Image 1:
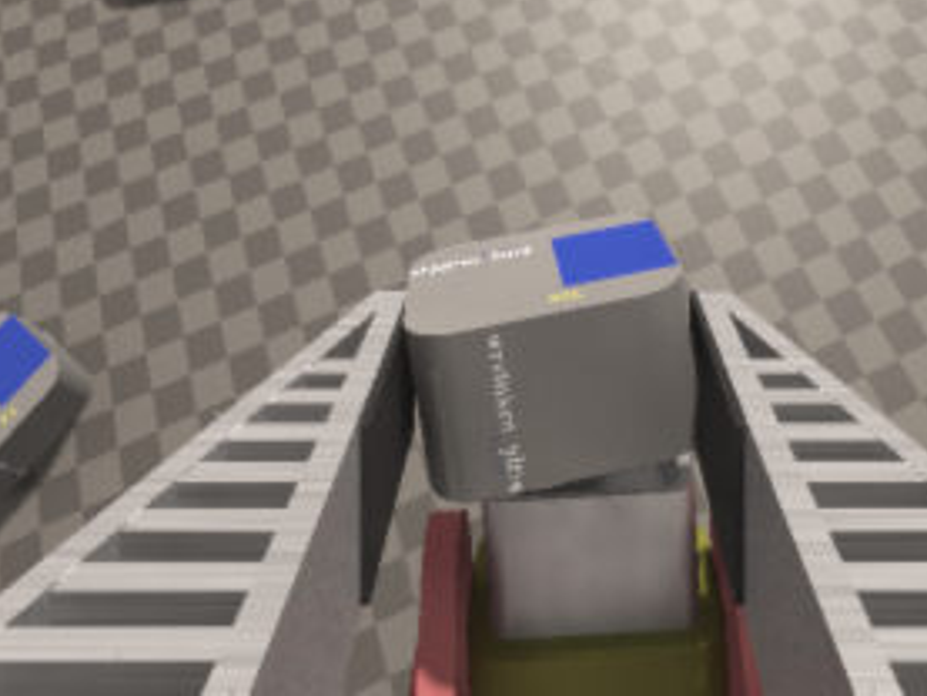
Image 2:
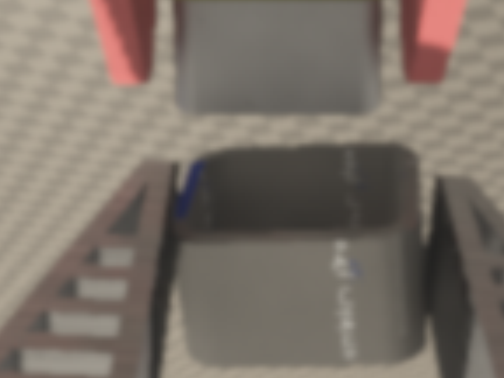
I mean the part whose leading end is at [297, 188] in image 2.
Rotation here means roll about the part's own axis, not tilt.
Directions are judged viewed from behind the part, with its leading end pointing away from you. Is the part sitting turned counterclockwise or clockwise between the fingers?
Counterclockwise
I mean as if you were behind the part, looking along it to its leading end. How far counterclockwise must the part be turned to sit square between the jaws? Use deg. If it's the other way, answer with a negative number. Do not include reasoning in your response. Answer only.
-6
